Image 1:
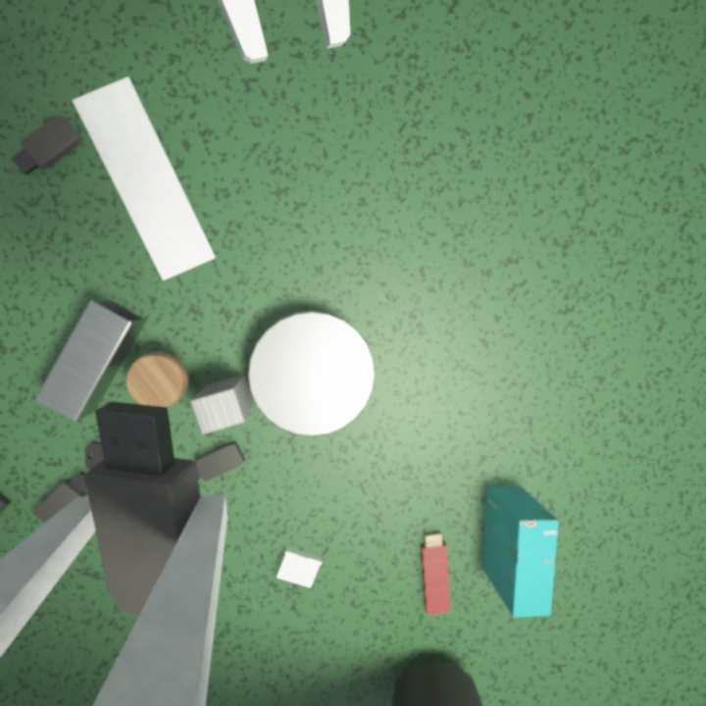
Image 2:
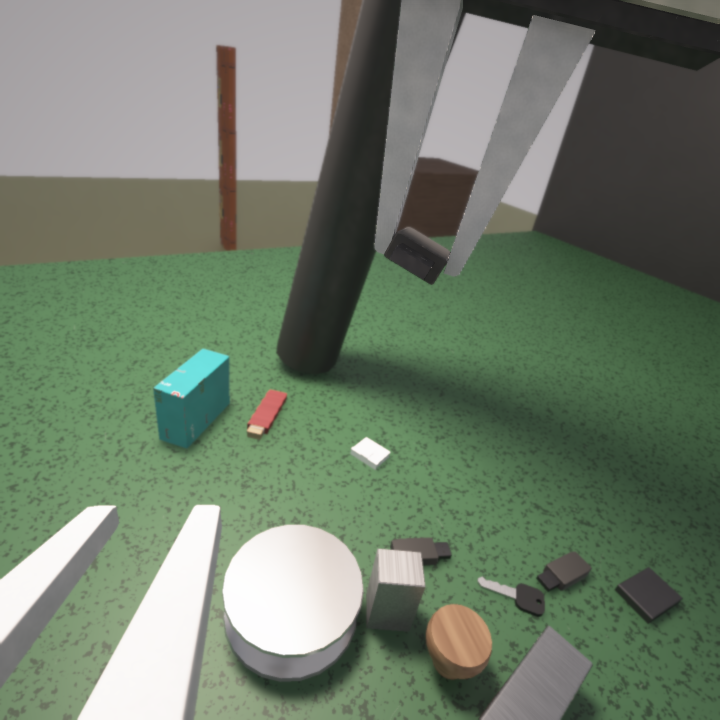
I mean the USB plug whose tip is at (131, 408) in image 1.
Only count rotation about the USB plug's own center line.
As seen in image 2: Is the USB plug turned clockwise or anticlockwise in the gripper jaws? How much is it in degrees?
clockwise, 13°

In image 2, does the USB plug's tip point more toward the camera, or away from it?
toward

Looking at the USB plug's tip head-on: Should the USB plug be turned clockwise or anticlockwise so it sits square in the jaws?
anticlockwise
